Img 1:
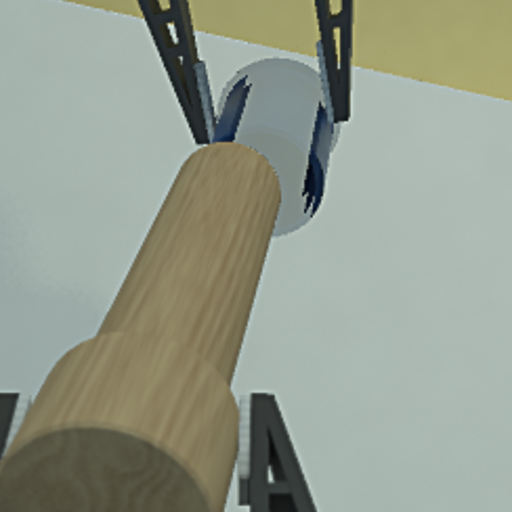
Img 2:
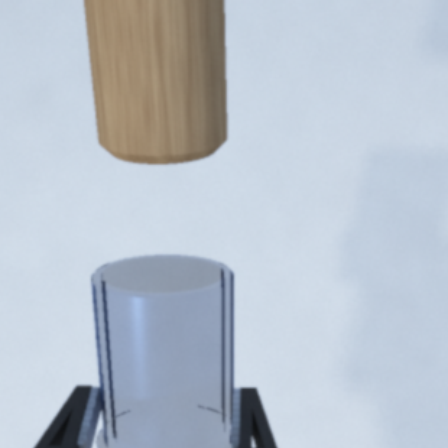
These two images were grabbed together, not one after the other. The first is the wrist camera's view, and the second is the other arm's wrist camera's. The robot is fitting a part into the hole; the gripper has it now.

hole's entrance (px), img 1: (262,183)
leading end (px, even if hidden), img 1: (229,190)
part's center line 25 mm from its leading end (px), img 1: (209,241)
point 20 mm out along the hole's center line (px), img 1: (251,227)
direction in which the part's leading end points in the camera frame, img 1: [0.13, -0.53, 0.84]
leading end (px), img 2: (164,150)
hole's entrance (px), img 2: (163,273)
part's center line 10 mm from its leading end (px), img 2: (159,82)
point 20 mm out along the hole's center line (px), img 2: (158,158)
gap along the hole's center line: 22.9 mm
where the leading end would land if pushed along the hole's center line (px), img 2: (169,290)
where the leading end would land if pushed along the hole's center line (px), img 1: (243,141)
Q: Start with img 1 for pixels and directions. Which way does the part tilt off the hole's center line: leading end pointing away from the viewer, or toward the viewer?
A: away
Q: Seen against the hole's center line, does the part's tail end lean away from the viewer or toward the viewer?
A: toward
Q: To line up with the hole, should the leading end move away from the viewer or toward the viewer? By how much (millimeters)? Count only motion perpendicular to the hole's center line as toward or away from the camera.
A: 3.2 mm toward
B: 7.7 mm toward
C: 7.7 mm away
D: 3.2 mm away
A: C
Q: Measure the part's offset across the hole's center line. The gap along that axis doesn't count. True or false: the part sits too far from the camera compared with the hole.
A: False
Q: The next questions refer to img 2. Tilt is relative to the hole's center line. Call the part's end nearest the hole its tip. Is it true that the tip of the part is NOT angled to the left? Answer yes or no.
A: yes
